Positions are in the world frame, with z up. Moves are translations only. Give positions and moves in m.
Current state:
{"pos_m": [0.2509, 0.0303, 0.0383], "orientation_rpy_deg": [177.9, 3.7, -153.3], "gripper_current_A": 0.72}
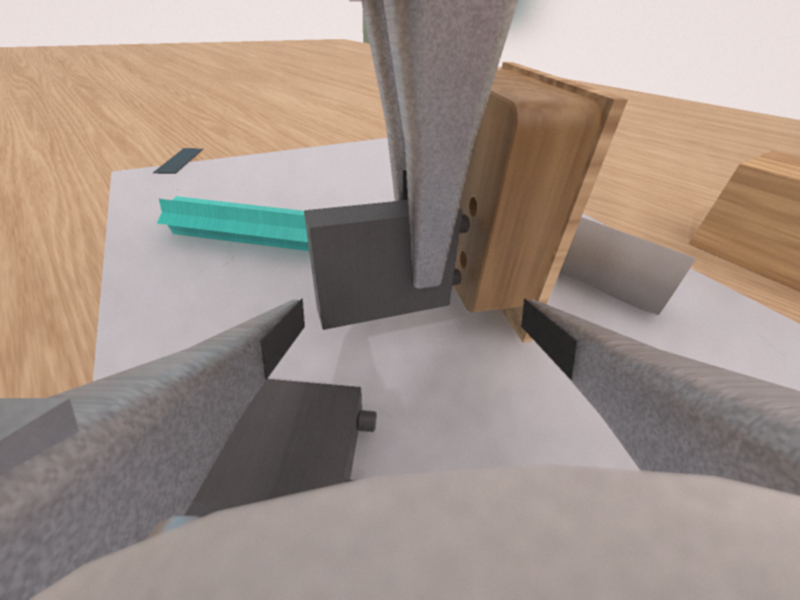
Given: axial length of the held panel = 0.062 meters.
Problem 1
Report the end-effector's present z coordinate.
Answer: 0.0383 m
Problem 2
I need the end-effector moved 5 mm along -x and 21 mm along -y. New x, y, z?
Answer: [0.2459, 0.0093, 0.0383]
